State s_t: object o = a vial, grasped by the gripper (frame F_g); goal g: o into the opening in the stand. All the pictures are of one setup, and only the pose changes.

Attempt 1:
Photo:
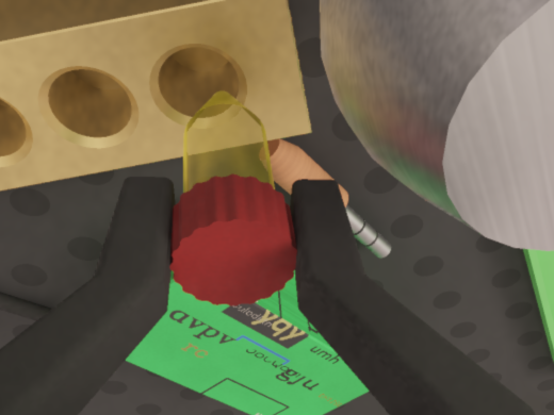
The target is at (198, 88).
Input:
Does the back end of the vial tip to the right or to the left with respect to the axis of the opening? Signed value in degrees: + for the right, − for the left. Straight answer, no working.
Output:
2

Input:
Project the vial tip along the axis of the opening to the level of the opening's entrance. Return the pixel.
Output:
(222, 98)

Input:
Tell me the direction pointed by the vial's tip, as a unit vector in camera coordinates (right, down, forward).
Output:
[-0.15, -0.72, 0.68]

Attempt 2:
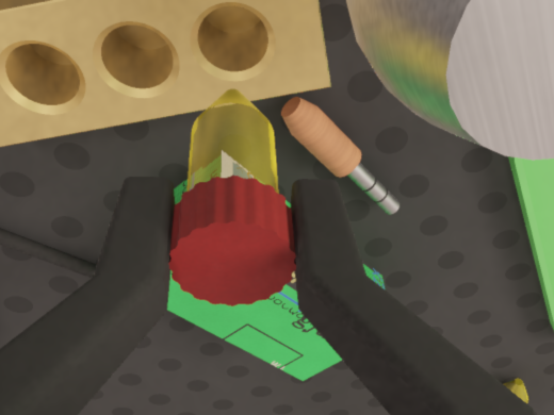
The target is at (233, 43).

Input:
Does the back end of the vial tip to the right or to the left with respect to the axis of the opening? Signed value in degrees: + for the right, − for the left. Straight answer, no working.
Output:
0

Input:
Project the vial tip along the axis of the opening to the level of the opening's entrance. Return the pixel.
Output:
(232, 44)

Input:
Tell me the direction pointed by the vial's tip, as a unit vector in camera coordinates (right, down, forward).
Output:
[-0.09, -0.73, 0.67]

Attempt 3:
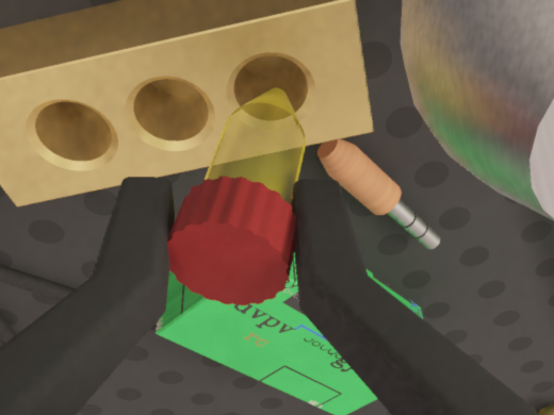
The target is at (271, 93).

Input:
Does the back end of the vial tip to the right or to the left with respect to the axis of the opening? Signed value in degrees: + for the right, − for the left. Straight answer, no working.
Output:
-13

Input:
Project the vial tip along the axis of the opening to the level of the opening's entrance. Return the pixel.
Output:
(275, 78)

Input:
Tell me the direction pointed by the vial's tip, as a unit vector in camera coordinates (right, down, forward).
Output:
[0.13, -0.74, 0.66]

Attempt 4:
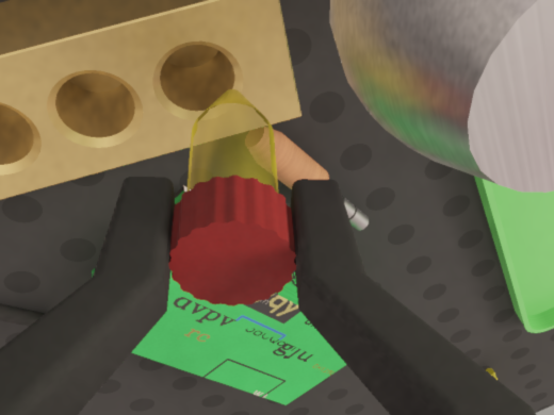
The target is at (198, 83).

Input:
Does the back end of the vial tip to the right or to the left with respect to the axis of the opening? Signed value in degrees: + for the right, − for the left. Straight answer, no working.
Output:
-9

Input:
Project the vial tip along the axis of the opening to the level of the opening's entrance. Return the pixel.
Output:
(225, 71)

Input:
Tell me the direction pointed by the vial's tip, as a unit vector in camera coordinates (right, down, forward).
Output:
[-0.09, -0.73, 0.68]

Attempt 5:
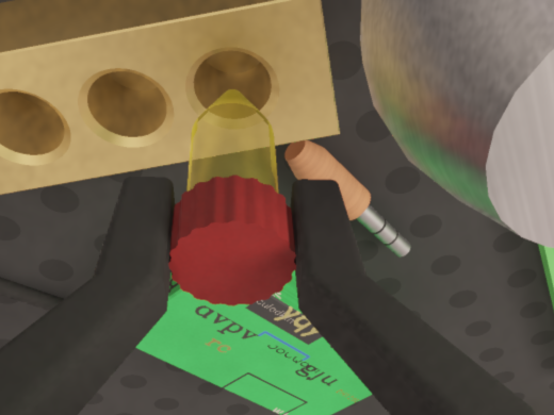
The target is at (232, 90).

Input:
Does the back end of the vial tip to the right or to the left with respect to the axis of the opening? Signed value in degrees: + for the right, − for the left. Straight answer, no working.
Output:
0

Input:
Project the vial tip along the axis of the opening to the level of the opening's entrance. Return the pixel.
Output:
(232, 90)

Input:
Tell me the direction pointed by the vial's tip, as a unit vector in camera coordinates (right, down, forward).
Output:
[-0.09, -0.73, 0.68]

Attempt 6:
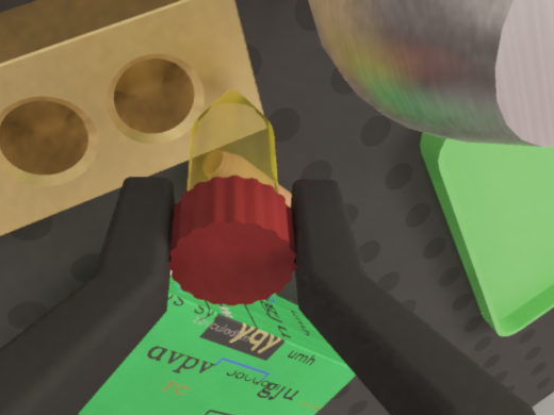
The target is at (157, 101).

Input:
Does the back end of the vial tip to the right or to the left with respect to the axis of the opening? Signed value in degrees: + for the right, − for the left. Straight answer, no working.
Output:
-20

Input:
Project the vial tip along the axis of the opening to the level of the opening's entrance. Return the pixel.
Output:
(227, 90)

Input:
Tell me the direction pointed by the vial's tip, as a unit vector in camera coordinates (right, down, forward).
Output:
[-0.09, -0.73, 0.68]

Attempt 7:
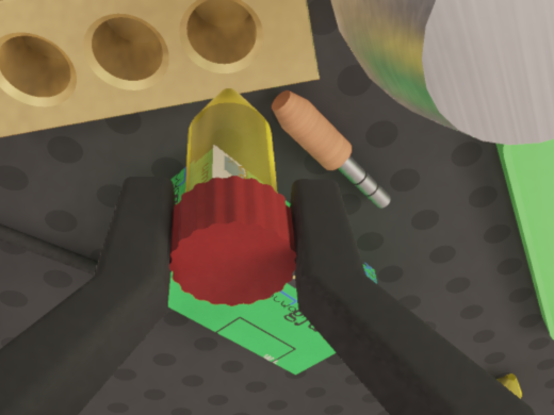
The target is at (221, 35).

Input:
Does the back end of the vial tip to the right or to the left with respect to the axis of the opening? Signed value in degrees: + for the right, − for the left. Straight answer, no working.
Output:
1

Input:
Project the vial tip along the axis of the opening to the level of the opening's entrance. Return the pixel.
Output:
(229, 36)

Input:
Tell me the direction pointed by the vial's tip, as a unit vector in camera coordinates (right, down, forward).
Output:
[-0.11, -0.74, 0.67]

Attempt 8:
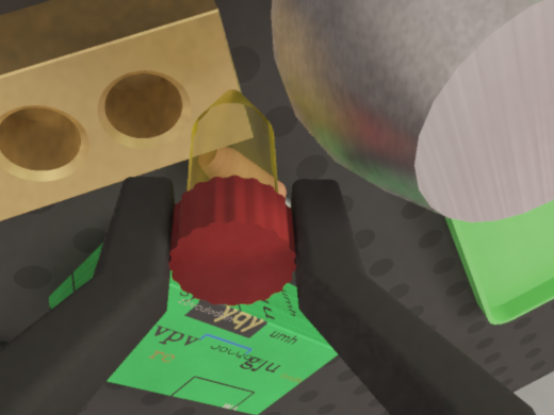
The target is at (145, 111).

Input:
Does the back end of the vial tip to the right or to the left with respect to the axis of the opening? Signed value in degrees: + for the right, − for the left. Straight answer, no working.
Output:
-13

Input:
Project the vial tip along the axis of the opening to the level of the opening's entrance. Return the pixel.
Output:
(224, 78)

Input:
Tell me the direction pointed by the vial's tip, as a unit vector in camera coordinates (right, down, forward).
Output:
[-0.09, -0.73, 0.68]
